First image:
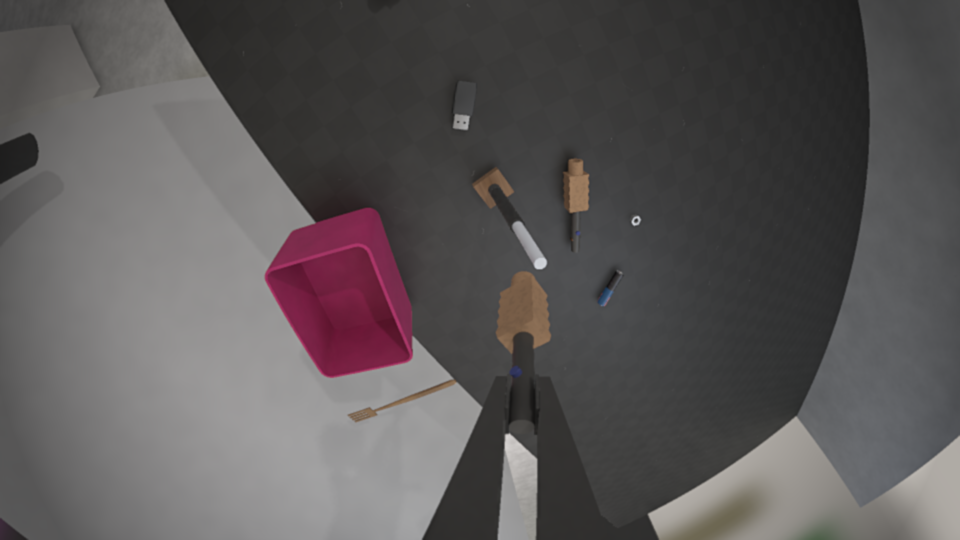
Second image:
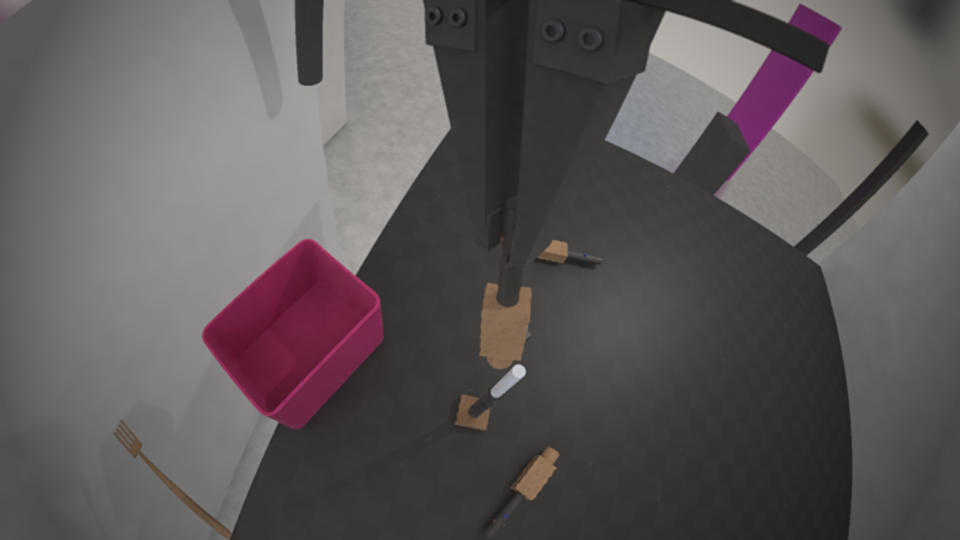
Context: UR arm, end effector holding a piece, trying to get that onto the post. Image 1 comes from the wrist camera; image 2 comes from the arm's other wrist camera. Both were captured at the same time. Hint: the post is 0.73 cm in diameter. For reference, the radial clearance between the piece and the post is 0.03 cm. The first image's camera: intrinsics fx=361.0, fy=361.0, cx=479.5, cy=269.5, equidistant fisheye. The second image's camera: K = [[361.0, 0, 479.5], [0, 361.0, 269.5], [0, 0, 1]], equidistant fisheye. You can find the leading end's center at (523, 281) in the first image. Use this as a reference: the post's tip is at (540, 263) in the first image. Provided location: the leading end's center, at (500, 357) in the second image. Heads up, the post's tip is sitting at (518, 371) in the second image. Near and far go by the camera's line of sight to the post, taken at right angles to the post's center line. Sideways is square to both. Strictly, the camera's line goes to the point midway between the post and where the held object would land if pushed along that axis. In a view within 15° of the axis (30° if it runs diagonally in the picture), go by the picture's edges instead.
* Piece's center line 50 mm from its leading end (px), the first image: (523, 343)
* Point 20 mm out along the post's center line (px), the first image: (552, 283)
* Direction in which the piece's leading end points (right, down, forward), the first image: [0.10, -0.50, 0.86]
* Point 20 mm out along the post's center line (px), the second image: (531, 359)
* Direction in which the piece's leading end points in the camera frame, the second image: [-0.02, 0.69, 0.72]
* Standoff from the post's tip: 8 mm
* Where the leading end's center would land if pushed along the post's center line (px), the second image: (496, 362)
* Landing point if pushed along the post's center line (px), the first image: (519, 274)

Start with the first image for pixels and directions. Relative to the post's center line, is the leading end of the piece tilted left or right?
Right

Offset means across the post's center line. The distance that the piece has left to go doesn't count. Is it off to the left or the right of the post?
left

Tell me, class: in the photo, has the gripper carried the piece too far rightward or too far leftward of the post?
It has carried it too far leftward.

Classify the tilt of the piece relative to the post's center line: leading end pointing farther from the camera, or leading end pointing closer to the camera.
Farther

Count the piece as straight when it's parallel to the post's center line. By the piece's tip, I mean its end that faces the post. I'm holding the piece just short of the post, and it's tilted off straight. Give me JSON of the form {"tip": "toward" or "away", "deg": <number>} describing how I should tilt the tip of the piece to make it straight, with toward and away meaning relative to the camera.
{"tip": "toward", "deg": 8}
